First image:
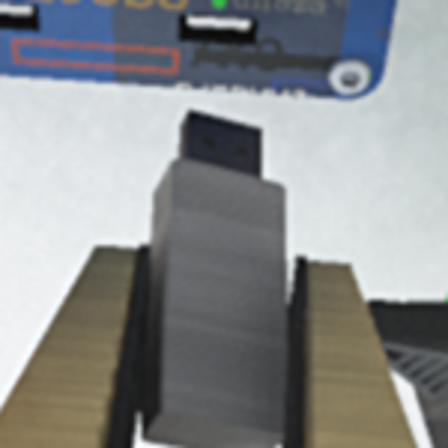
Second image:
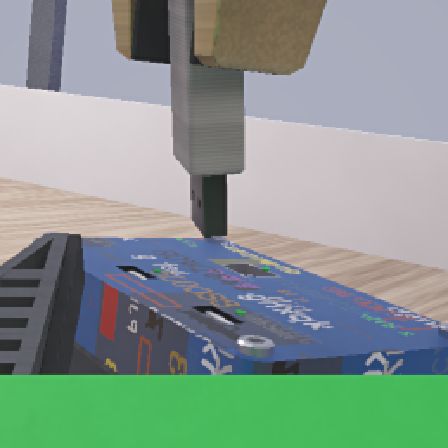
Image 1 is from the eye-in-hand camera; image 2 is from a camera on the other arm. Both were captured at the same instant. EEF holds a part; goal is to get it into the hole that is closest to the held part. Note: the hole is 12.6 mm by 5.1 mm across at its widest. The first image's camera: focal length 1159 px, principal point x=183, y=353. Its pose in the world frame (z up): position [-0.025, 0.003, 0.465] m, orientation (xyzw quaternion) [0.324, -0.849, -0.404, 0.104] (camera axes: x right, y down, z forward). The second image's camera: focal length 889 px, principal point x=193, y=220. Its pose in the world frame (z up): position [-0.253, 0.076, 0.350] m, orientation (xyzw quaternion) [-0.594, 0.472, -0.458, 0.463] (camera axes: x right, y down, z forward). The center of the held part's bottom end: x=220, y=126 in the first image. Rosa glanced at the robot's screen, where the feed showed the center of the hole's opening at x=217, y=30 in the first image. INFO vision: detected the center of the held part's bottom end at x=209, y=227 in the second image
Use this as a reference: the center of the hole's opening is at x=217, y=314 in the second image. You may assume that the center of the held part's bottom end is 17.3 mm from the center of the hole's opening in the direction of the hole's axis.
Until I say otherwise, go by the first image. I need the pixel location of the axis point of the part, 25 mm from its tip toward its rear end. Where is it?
x=217, y=262
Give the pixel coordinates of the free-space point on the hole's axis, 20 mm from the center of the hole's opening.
x=208, y=108
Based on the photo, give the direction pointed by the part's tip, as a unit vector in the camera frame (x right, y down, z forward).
[0.04, -0.86, 0.50]
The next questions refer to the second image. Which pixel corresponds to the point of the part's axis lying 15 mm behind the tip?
x=207, y=148
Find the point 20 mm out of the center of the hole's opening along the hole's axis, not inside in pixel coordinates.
x=229, y=212
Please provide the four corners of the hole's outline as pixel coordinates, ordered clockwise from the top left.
x=189, y=306, x=211, y=305, x=246, y=323, x=223, y=324
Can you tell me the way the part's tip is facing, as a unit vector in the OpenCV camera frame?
[0.03, 0.96, 0.29]
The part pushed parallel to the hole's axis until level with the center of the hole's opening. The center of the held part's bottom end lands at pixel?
x=198, y=318
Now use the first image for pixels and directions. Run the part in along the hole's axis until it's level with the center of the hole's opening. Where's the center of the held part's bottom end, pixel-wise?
x=227, y=59
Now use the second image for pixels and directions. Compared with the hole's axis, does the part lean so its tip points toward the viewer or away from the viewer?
away
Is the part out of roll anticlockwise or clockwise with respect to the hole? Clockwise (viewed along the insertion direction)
clockwise
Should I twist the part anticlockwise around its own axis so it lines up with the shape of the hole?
yes
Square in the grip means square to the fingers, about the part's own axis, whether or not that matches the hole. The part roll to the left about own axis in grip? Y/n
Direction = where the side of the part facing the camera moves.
yes
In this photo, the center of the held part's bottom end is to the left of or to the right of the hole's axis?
left
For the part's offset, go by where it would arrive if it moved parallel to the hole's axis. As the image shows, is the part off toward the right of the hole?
No
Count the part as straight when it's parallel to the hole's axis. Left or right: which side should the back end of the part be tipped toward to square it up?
Right
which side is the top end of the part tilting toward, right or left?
left
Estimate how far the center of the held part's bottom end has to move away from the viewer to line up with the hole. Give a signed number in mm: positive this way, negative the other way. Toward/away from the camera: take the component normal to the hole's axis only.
4
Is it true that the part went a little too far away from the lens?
No
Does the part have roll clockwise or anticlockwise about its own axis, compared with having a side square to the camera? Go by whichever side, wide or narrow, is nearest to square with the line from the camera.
anticlockwise
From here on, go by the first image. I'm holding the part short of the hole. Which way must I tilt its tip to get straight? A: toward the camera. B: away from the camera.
B
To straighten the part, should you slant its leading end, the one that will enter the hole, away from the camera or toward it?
away
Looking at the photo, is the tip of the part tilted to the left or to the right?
To the left.
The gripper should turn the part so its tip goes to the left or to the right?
So the tip goes to the right.
